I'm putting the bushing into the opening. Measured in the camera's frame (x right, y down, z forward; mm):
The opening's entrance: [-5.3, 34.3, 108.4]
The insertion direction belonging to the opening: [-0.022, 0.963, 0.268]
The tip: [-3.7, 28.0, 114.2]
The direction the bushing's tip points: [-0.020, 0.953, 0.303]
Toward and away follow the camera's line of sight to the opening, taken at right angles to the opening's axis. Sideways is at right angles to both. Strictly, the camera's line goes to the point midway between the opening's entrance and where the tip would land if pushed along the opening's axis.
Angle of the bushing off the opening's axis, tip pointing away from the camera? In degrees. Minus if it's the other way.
2
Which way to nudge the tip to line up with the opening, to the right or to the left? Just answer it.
left
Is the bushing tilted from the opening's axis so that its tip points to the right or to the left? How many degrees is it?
0 degrees
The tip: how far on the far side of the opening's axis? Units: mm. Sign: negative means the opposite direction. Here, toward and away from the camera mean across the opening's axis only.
7.2
